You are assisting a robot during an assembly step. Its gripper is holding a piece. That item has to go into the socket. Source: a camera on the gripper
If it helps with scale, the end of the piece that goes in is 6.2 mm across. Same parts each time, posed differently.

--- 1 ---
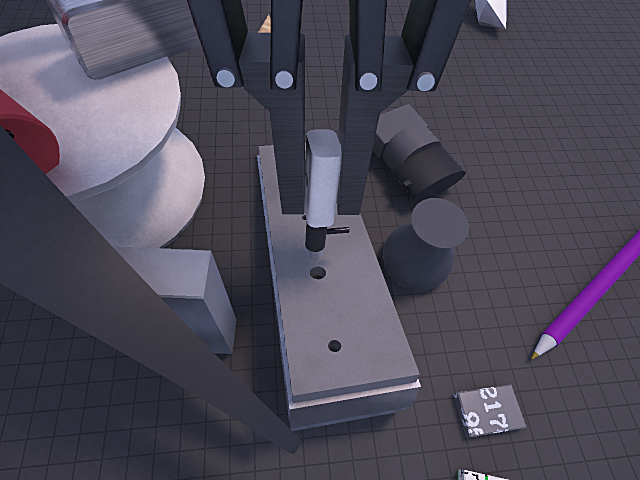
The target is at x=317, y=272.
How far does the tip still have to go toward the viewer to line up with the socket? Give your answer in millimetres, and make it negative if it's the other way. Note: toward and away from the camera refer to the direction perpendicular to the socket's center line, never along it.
3
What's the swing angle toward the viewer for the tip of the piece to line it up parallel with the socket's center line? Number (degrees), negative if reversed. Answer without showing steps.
0
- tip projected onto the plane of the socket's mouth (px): x=313, y=266

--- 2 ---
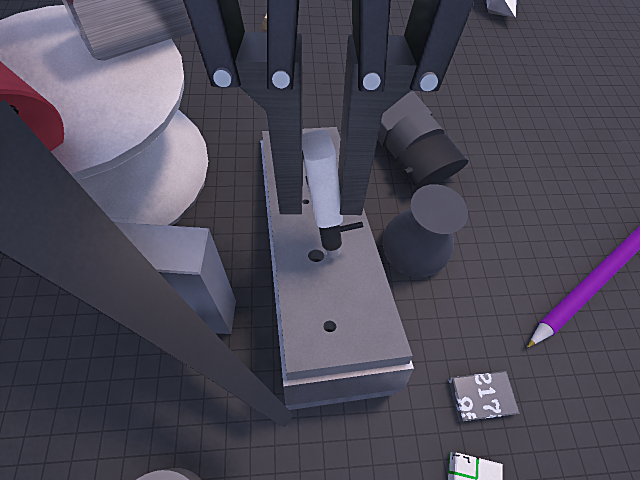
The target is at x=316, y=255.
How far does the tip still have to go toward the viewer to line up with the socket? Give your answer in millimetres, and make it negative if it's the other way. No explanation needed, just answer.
-2
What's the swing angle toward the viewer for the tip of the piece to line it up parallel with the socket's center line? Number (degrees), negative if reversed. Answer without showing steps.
1
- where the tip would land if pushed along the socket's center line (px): x=333, y=259

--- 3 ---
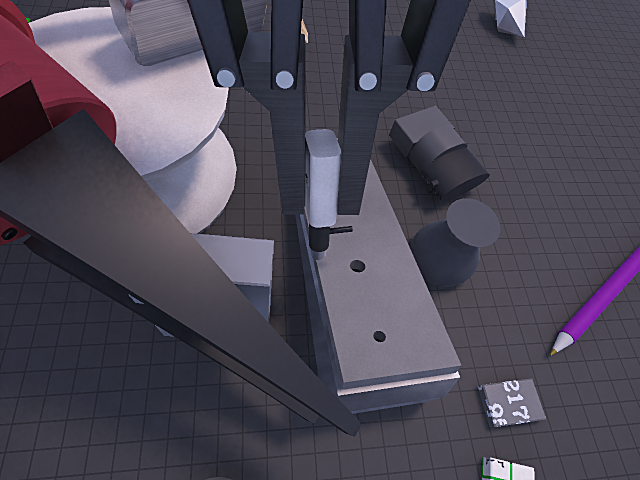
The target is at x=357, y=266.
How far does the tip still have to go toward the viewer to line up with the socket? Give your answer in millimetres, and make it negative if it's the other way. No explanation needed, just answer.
-5
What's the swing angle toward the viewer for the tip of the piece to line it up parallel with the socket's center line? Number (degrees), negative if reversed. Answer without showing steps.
0
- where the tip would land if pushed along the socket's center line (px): x=317, y=267

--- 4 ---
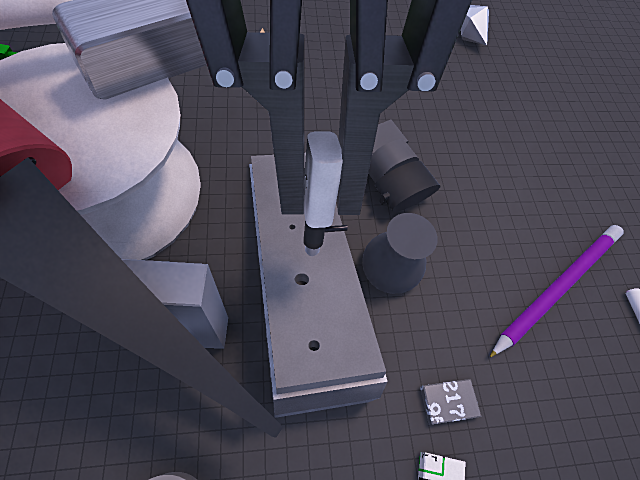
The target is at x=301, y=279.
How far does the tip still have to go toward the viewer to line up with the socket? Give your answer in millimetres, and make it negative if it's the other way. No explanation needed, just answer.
-5
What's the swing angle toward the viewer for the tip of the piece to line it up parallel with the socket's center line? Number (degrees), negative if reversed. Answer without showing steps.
2
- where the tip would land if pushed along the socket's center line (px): x=309, y=287
